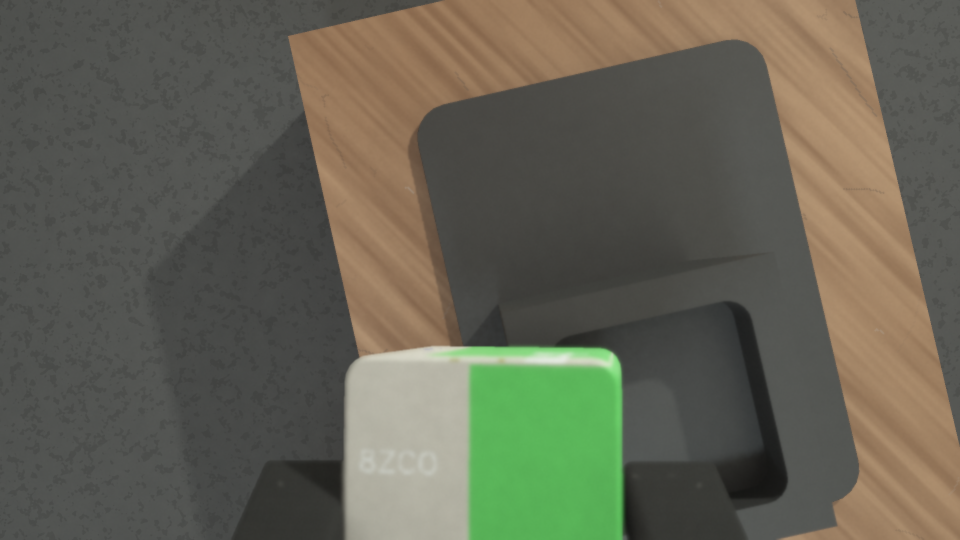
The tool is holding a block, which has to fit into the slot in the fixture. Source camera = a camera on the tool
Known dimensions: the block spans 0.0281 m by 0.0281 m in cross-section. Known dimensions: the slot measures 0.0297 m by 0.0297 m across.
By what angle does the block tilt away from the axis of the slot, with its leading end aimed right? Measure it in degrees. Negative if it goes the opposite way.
+9

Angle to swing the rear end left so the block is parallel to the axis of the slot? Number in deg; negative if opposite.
-9

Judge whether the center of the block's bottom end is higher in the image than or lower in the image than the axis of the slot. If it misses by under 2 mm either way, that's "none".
Lower

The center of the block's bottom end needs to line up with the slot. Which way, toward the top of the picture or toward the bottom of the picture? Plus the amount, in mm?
3.1 mm up

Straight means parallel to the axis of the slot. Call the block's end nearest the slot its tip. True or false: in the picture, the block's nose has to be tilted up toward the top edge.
True

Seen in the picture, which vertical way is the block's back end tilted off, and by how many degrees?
Up, 3°

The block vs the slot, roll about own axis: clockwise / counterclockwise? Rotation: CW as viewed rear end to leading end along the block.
Clockwise
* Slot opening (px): [668, 419]
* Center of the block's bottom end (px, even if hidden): [514, 452]
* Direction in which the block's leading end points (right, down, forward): [0.17, 0.06, 0.98]
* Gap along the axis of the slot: 8.3 mm
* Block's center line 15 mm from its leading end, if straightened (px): [518, 481]
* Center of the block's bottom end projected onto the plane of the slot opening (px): [512, 440]
